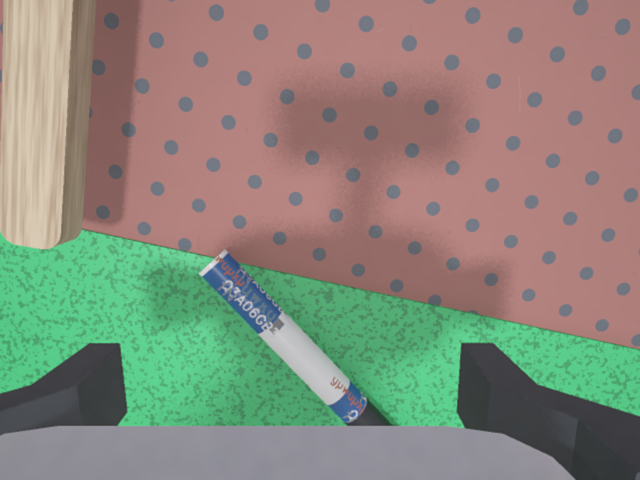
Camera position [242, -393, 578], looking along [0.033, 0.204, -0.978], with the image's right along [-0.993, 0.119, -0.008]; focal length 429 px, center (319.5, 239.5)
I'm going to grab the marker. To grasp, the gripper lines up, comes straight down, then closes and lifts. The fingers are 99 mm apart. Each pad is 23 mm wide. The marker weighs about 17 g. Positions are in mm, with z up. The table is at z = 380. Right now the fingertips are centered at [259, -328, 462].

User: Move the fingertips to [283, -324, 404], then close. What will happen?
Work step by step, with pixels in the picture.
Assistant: Open fingertips: [134, 324] and [363, 324]
Their height above the table: 24 mm
Way in: clear.
Between the pads: nothing. They close 8 mm short of it.
Answer: The fingers miss it, and close on air.
